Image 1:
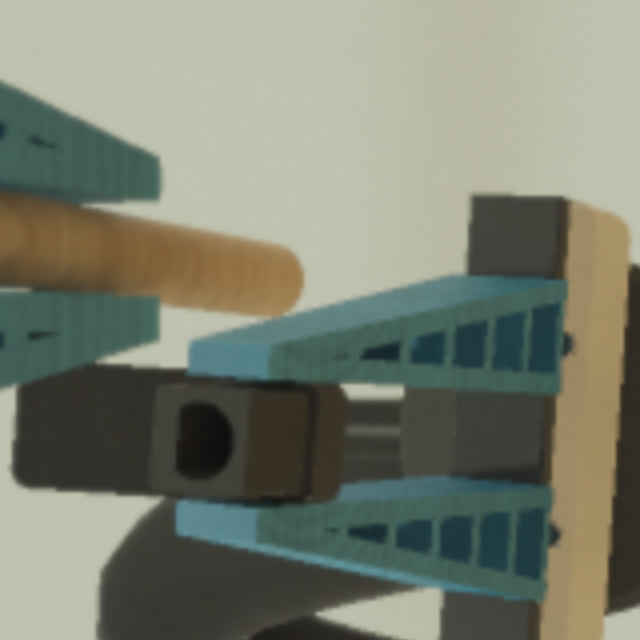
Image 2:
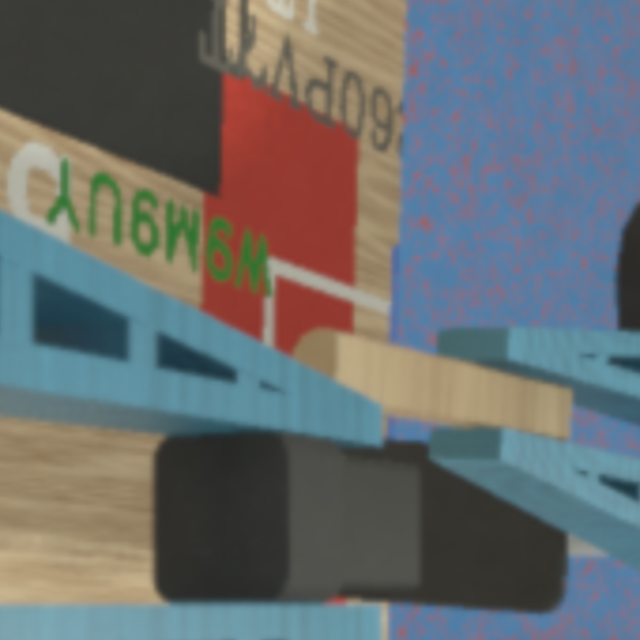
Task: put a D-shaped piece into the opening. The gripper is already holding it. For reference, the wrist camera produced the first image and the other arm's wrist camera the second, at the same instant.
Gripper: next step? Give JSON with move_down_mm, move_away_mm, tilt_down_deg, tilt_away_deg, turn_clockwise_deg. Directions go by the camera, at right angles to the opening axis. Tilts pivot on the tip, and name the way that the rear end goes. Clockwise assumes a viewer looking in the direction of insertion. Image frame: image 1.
{"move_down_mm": 19.7, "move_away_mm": 14.0, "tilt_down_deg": 0, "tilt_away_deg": 0, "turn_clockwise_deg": 3}
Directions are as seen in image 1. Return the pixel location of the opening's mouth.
(198, 440)
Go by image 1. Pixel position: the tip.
(271, 281)
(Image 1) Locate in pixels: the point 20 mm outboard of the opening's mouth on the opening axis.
(113, 442)
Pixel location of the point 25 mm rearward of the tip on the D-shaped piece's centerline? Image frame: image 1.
(162, 263)
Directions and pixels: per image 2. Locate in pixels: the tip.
(319, 365)
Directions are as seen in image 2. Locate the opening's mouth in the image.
(367, 528)
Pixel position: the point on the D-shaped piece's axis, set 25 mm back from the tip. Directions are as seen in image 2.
(429, 388)
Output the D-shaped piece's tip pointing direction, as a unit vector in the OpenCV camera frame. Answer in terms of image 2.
[-0.47, 0.00, -0.88]
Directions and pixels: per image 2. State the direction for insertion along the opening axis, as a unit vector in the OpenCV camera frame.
[-0.47, 0.00, -0.88]
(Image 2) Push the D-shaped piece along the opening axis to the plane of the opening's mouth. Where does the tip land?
(264, 354)
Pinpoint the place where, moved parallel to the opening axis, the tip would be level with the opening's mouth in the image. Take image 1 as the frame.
(311, 287)
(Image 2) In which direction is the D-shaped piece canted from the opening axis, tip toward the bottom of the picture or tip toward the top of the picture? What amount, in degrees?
0°
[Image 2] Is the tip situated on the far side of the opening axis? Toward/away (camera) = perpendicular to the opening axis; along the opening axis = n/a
yes
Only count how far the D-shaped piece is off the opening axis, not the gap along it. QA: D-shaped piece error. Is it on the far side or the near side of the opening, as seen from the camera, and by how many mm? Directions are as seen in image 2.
Far side, 16.8 mm
